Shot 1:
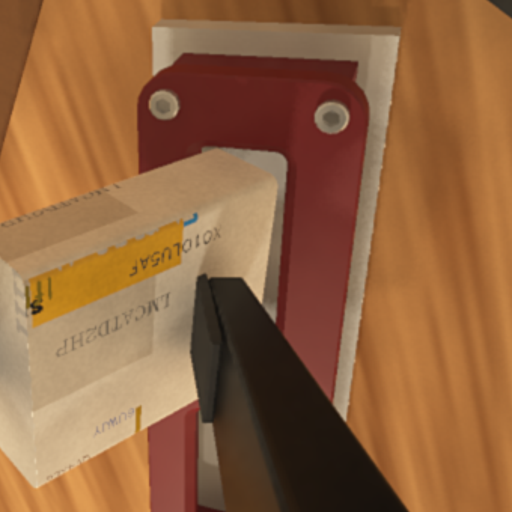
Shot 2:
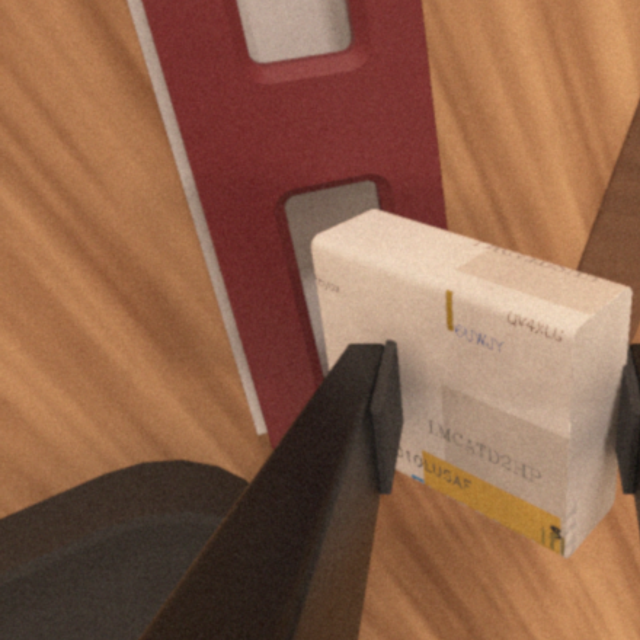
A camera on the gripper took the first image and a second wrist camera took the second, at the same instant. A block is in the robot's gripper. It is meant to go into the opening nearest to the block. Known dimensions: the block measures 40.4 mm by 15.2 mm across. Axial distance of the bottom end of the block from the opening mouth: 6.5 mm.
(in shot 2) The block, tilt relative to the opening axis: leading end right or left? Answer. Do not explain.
left
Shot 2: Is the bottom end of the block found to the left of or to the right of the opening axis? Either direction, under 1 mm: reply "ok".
left
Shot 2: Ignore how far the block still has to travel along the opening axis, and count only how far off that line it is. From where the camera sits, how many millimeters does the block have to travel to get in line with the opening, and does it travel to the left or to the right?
1 mm, to the right
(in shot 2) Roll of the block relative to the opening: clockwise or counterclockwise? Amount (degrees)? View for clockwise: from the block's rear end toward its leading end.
clockwise, 4 degrees
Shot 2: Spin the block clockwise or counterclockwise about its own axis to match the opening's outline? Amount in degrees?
counterclockwise, 4 degrees
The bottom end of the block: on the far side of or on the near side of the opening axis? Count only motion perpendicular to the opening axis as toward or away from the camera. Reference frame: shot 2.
far side
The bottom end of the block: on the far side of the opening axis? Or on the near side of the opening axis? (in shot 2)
far side
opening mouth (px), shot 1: (235, 255)
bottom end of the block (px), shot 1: (233, 263)
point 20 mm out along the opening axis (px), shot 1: (209, 315)
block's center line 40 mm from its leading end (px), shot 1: (44, 349)
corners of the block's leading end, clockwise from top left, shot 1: (212, 145), (279, 177), (252, 373), (196, 332)
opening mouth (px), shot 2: (354, 300)
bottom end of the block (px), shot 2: (359, 329)
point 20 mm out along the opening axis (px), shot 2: (381, 358)
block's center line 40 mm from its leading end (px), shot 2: (554, 411)
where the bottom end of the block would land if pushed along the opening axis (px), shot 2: (350, 311)
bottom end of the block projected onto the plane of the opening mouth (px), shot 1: (241, 246)
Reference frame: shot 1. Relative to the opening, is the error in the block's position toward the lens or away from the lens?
Toward the lens
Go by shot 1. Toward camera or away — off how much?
2 mm toward the camera.
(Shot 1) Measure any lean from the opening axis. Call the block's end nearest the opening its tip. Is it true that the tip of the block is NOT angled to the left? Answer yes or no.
yes
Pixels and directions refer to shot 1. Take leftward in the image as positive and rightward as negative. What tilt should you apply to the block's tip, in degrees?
31°
